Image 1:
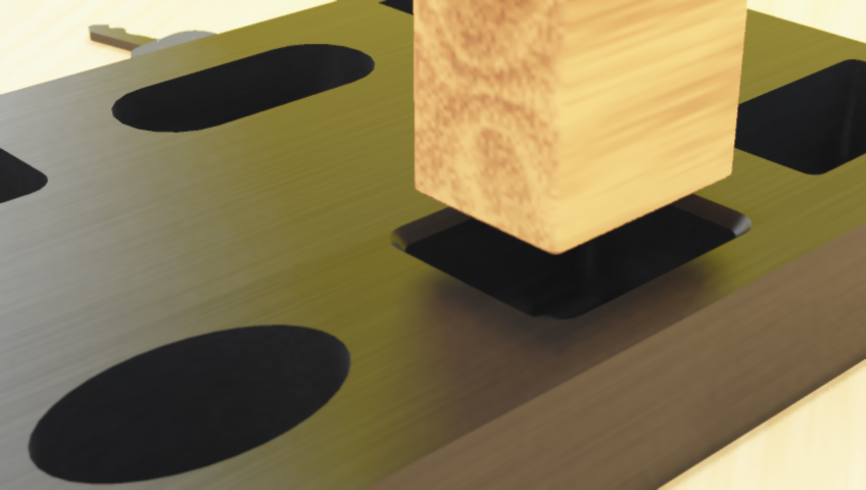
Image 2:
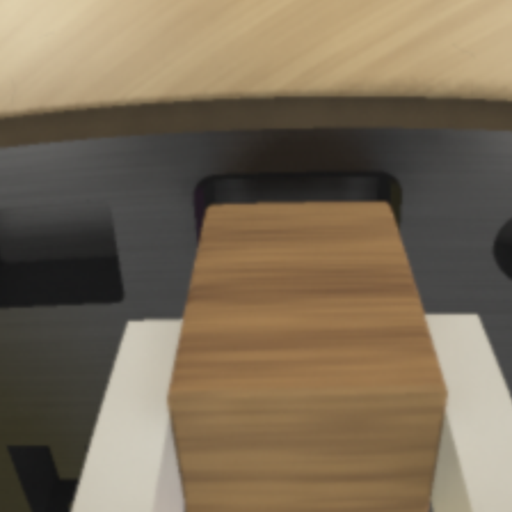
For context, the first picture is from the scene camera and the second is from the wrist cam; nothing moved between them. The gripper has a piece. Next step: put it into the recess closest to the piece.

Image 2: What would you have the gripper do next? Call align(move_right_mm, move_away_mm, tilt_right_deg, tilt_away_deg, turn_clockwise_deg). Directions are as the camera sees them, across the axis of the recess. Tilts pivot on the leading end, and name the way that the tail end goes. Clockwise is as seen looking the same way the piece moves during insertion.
align(0.0, 0.0, 0, 0, 0)
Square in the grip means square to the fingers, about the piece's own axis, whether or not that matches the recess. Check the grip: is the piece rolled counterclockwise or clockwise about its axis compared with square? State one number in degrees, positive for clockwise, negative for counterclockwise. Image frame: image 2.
0
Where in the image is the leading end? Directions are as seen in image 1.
(574, 183)
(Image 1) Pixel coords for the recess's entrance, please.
(572, 229)
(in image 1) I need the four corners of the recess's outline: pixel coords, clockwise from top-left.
(394, 237), (587, 158), (746, 222), (554, 317)
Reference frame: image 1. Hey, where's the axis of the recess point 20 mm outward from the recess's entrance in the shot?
(578, 94)
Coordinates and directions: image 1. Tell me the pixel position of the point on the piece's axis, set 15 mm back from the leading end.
(579, 79)
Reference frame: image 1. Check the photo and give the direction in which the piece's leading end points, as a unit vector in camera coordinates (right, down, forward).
[0.00, 0.89, 0.45]
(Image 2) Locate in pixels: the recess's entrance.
(298, 246)
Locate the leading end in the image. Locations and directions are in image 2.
(299, 262)
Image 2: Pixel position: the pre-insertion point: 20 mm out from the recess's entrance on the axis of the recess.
(300, 295)
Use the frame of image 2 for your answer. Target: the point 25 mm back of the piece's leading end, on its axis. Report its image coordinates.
(302, 330)
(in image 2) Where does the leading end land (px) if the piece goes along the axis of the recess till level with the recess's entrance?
(298, 246)
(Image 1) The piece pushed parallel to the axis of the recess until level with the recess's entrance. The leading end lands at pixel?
(572, 229)
